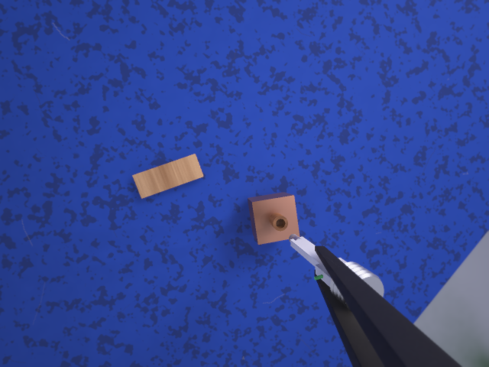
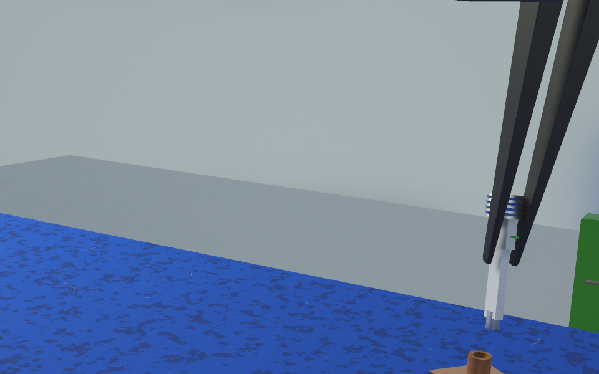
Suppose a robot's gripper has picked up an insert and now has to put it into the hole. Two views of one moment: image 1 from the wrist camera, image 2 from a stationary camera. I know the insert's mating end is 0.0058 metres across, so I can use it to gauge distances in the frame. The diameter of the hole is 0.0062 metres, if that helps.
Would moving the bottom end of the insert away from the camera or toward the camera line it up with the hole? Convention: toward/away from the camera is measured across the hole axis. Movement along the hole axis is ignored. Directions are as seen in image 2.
Toward
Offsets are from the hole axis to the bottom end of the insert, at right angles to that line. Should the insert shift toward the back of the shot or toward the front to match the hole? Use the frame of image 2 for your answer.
Toward the front
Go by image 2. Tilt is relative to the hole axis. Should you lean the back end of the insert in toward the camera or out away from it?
toward
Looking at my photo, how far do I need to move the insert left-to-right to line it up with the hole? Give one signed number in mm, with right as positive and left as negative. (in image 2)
-4.0 mm
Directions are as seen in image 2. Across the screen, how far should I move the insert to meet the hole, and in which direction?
4.0 mm to the left
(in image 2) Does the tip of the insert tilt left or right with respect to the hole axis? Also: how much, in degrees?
0°
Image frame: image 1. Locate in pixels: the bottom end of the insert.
(292, 238)
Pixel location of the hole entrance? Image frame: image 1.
(280, 223)
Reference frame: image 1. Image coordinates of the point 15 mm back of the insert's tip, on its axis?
(305, 248)
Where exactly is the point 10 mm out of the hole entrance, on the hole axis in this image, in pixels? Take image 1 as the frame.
(285, 227)
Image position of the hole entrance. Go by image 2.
(480, 355)
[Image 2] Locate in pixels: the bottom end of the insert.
(492, 329)
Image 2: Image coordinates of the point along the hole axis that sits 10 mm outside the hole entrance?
(482, 332)
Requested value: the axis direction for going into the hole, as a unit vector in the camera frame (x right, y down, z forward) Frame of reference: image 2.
[-0.05, 0.98, 0.19]
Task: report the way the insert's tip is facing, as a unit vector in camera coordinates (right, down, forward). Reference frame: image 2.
[-0.10, 0.99, 0.01]
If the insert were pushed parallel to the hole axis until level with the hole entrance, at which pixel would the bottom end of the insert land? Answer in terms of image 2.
(490, 349)
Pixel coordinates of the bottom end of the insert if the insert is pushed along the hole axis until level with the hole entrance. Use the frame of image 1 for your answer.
(288, 234)
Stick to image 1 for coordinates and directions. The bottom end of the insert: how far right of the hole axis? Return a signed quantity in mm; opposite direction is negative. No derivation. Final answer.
5.2
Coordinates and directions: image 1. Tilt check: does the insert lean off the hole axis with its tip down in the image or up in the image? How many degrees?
5° up
